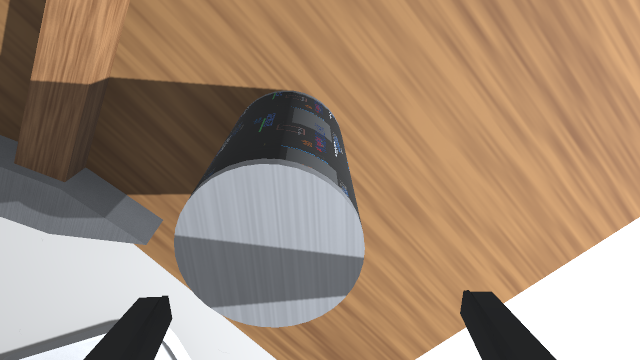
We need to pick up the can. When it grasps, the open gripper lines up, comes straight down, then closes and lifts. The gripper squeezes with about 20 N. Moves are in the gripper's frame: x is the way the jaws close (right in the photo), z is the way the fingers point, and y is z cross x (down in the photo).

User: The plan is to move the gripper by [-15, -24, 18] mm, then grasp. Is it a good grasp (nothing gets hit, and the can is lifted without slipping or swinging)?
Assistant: Yes
